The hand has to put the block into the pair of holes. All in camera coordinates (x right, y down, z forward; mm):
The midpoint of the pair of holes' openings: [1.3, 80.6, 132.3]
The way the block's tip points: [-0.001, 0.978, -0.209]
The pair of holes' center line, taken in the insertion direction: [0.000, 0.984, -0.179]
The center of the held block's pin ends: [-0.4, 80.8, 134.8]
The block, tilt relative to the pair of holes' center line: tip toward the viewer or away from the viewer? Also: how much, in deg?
Toward, 2 degrees

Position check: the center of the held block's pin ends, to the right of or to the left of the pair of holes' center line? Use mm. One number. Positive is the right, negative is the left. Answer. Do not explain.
-1.6

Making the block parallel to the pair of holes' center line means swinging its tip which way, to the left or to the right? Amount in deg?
0 degrees

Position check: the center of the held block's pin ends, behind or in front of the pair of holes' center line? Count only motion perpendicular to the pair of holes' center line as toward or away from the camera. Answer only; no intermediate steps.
Behind
